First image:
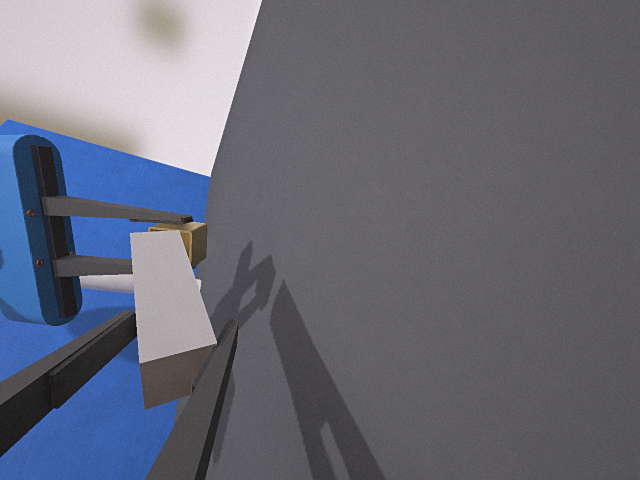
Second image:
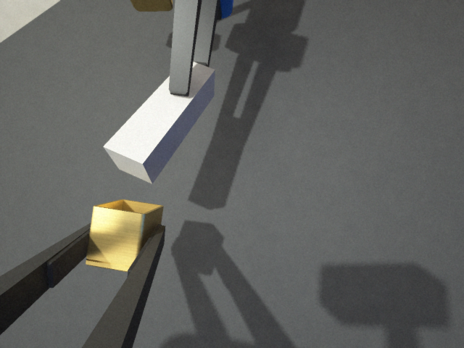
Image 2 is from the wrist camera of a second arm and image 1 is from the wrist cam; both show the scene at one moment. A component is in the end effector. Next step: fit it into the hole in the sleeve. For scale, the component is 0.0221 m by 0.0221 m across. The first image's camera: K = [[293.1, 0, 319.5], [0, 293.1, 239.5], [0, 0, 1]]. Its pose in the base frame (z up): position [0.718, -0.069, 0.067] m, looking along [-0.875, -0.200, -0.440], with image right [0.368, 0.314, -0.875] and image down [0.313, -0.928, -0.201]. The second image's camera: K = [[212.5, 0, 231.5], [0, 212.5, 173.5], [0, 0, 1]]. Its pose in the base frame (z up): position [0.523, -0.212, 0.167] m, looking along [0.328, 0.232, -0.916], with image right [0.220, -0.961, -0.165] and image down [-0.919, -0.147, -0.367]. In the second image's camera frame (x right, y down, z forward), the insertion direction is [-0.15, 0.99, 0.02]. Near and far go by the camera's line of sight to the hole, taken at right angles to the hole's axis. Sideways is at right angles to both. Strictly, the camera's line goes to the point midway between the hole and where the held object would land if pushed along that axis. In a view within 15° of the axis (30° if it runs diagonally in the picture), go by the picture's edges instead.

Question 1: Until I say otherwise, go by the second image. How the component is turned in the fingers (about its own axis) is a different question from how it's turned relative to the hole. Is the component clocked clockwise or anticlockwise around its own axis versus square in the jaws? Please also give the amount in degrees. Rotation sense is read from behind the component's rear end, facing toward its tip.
clockwise, 5 degrees

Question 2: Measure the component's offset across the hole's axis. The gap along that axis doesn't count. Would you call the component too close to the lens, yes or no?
No

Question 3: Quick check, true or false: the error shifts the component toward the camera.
False

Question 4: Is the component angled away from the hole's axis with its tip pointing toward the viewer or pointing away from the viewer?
toward

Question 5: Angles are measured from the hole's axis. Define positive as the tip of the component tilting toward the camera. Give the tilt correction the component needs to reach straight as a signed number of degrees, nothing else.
-22

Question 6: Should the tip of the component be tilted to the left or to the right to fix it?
The tip should be tilted to the right.

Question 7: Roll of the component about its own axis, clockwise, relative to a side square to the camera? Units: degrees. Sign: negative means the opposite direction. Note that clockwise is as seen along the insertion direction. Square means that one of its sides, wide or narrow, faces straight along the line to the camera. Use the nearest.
31

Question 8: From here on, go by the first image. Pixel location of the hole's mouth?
(169,249)

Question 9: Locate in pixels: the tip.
(156,249)

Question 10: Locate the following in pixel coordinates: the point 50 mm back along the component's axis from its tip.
(168,311)

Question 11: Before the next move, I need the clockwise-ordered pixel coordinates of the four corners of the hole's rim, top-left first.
(150,228), (189,233), (188,269), (150,265)

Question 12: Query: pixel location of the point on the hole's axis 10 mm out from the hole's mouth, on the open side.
(161,254)

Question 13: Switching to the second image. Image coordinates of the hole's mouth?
(132,205)

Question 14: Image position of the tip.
(129,166)

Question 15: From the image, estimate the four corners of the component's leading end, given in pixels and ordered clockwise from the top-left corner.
(103,146), (142,163), (152,184), (119,169)

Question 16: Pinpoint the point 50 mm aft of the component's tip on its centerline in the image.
(177,107)

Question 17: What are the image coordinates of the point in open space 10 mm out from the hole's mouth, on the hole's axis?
(134,186)

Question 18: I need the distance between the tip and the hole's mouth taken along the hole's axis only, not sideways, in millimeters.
20 mm

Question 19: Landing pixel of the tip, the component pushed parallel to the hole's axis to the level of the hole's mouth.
(124,203)

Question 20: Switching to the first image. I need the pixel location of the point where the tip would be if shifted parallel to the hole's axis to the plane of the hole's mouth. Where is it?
(173,241)
